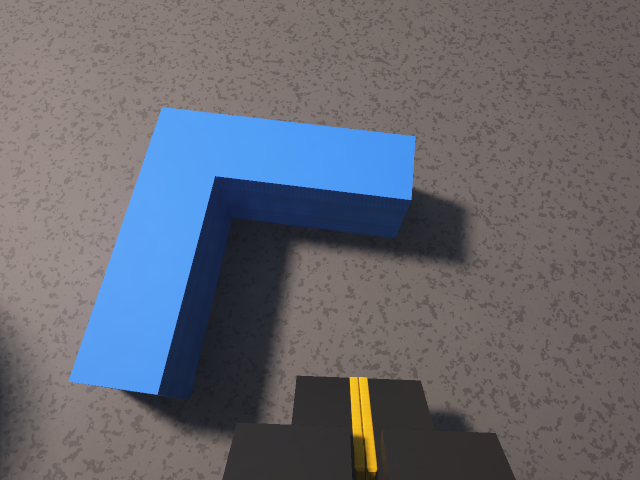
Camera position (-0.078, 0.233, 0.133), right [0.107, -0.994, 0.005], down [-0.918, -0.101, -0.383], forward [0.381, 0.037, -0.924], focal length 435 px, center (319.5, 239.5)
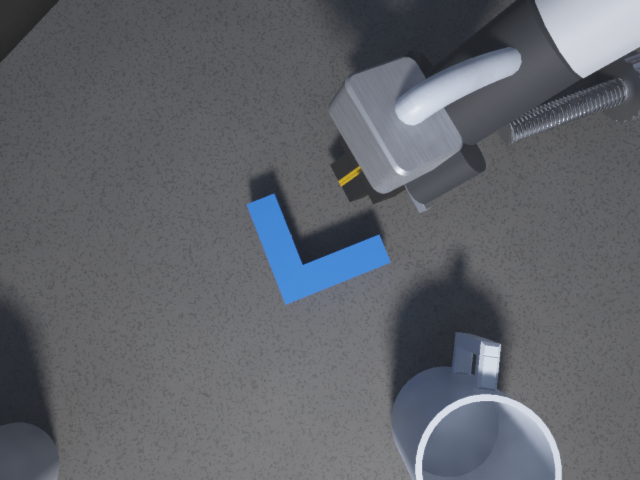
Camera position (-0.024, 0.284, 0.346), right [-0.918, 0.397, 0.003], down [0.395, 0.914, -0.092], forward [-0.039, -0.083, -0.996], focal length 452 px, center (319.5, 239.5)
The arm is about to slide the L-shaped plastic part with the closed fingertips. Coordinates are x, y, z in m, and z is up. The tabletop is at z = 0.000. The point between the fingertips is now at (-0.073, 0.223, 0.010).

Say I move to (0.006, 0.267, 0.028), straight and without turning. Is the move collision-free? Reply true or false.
false
